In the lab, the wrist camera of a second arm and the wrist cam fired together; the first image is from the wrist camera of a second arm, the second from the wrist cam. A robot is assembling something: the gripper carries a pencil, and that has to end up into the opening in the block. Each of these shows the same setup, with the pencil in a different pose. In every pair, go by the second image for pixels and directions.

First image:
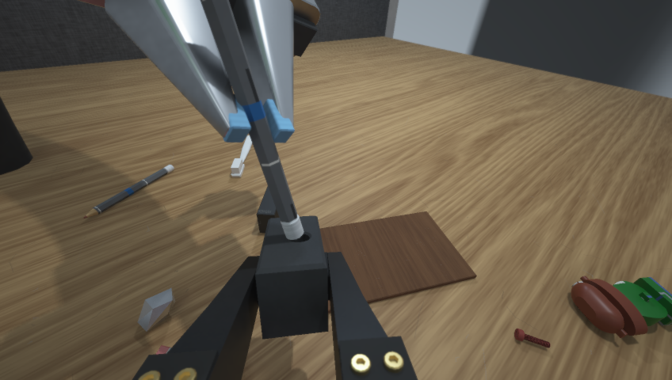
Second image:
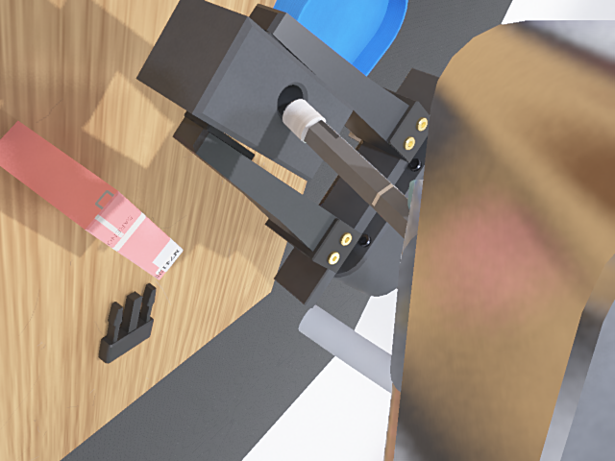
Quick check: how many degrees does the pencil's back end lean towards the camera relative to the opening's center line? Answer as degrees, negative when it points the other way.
-9
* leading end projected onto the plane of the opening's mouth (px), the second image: (290, 109)
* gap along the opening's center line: 1.0 mm

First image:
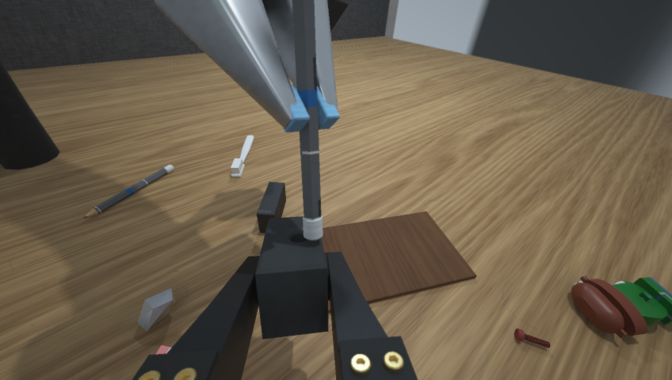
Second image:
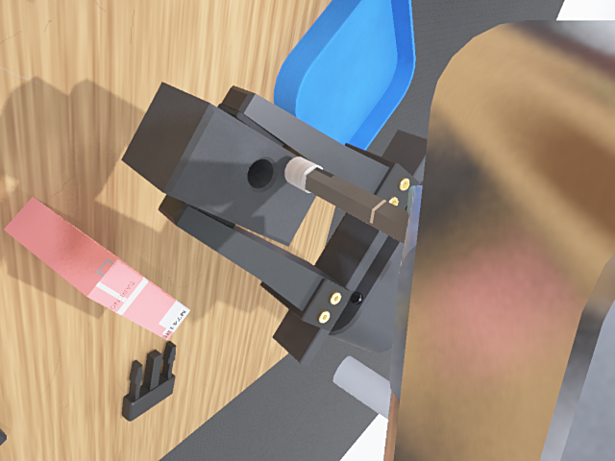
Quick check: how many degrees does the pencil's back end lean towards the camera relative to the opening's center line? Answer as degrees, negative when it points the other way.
-1
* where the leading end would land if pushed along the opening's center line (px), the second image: (288, 166)
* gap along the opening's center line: 2.8 mm
